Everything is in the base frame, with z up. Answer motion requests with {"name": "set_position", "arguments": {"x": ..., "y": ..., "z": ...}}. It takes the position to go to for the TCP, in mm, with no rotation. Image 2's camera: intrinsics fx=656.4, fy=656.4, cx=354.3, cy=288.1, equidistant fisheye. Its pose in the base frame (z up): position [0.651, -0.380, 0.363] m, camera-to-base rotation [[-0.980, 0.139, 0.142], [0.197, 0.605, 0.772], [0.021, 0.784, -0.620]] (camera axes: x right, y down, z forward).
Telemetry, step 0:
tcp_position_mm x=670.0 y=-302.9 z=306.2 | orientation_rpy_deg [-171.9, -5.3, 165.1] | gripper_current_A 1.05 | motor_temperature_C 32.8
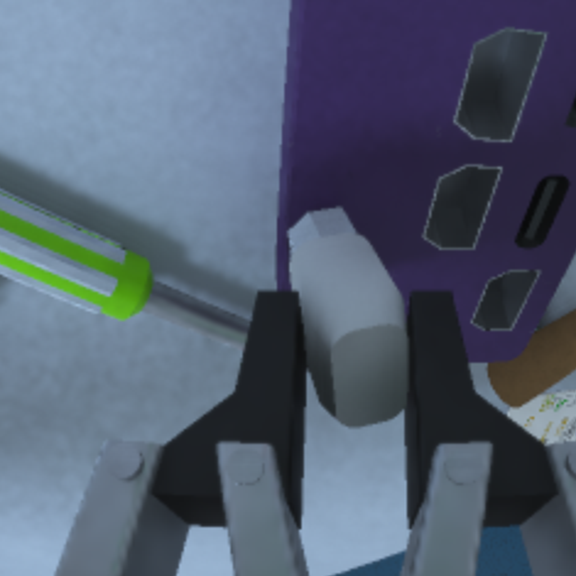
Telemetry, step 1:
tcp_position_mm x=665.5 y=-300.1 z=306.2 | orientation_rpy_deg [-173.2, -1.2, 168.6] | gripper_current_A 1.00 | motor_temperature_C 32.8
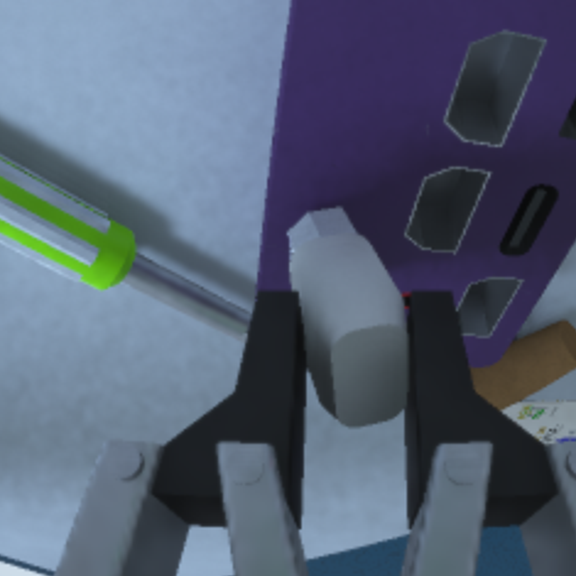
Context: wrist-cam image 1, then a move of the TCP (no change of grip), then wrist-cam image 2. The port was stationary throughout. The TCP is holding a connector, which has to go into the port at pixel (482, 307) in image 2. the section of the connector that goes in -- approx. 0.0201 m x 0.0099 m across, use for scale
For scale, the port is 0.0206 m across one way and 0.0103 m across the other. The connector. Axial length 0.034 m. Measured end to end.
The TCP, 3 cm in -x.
{"name": "set_position", "arguments": {"x": 635.5, "y": -300.1, "z": 306.2}}
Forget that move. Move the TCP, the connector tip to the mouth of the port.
{"name": "set_position", "arguments": {"x": 636.2, "y": -272.3, "z": 301.9}}
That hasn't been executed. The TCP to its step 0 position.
{"name": "set_position", "arguments": {"x": 670.0, "y": -302.9, "z": 306.2}}
